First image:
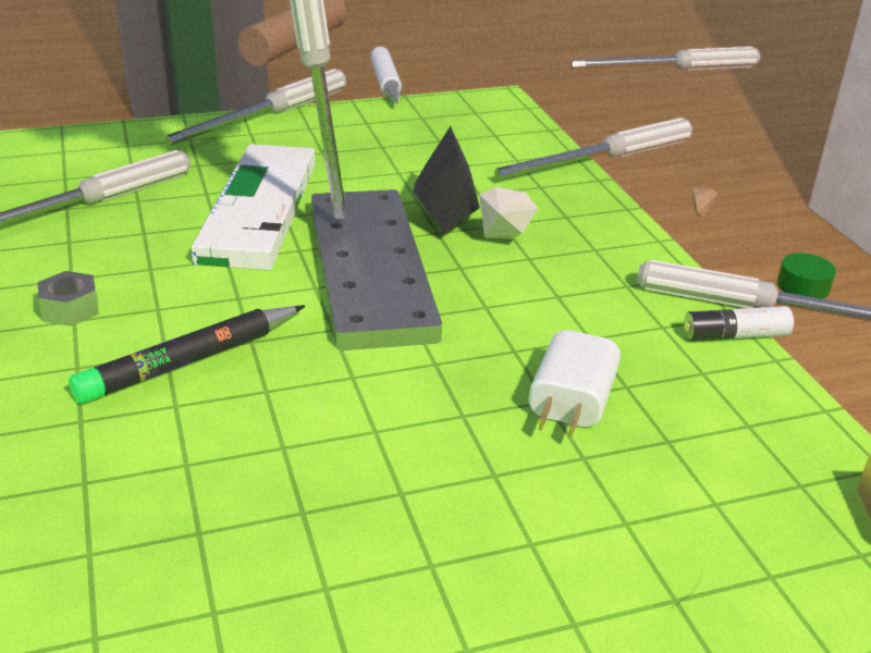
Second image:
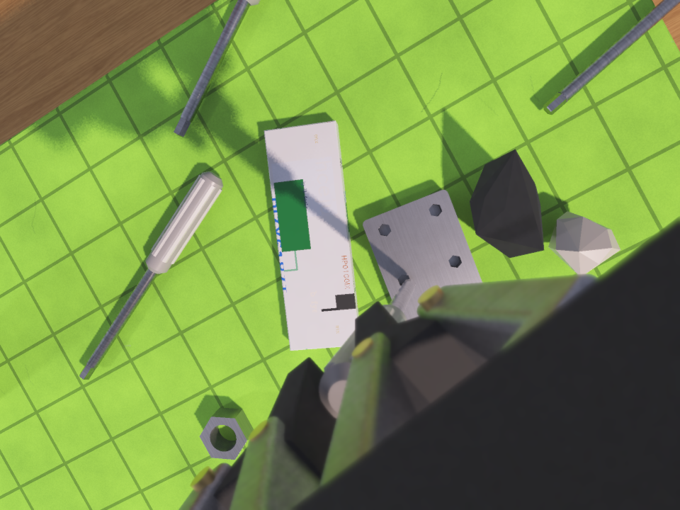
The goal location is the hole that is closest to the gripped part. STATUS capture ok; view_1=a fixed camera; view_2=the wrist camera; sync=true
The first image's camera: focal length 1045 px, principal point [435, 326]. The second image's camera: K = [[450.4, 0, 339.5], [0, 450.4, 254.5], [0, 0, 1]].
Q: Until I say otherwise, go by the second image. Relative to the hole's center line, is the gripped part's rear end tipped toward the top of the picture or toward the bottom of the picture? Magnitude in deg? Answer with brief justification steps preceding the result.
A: Tip at [409, 284]
50 mm back along its center line: [399, 302]
If it were straight, that would be at [413, 300]
The difference has a component of 2.6 px toward the bottom of the picture
At about 2.26 px/mm, that's 2.6 / 2.26 = 1.2 mm
Its rear end leans asin(1.2 / 50) = 1° that way, so its tip points toward the top of the picture
=> 1° down

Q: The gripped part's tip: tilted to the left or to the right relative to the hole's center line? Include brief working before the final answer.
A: Tip at [409, 284]
50 mm back along its center line: [399, 302]
If it were straight, that would be at [413, 300]
The difference has a component of 14.2 px to the left
At about 2.31 px/mm, that's 14.2 / 2.31 = 6.1 mm
Its rear end leans asin(6.1 / 50) = 7° that way, so its tip points to the right
=> right

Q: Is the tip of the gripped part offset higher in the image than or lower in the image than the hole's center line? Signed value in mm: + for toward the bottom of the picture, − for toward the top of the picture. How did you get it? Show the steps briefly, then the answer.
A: Tip at [409, 284], hole at [404, 280]
Gap along the axis ≈ 6.5 mm
Pushed straight in, it lands at [409, 282]
Its miss has a component of 2.3 px toward the bottom of the picture
Scale that way ≈ 1.77 px/mm
Offset = 2.3 / 1.77 = 1.3 mm
=> 1.3

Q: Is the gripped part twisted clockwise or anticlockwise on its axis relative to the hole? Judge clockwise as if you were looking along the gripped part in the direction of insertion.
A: anticlockwise

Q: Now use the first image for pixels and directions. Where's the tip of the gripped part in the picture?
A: [340, 216]

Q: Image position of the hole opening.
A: [336, 225]

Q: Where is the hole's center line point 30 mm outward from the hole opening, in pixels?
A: [335, 175]

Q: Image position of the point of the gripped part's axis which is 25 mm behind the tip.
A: [334, 174]

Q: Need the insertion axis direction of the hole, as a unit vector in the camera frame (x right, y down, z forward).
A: [-0.04, 0.83, 0.56]

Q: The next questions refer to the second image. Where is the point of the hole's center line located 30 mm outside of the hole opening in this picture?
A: [405, 288]

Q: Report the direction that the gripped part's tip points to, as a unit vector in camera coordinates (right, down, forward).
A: [0.24, -0.10, 0.97]

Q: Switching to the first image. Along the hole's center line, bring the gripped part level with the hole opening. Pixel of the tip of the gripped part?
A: [341, 227]
